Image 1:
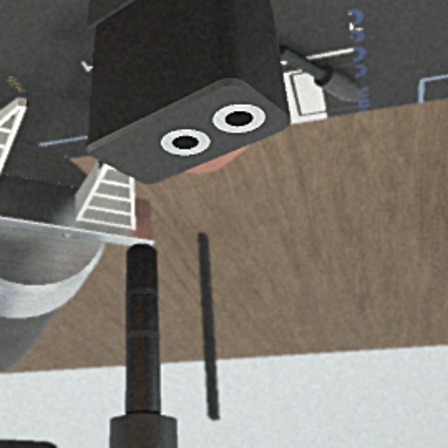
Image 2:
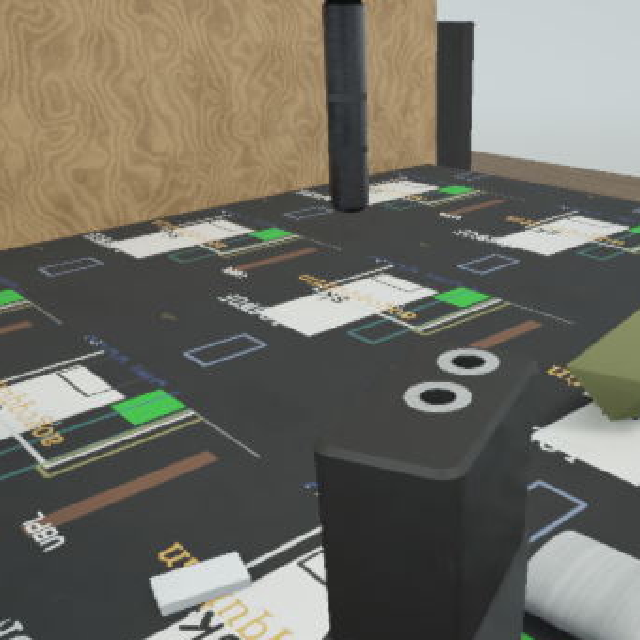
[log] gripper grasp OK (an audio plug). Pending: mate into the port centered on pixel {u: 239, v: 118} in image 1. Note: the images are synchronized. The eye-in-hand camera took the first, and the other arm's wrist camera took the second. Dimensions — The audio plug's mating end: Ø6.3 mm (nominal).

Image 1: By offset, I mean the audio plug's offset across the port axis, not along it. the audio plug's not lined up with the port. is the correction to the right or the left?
to the right

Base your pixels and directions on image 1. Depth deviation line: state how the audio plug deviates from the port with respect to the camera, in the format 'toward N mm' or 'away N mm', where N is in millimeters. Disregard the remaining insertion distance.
toward 2.7 mm

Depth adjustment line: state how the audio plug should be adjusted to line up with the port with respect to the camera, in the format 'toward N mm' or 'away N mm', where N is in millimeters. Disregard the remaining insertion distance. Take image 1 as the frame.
away 2.7 mm
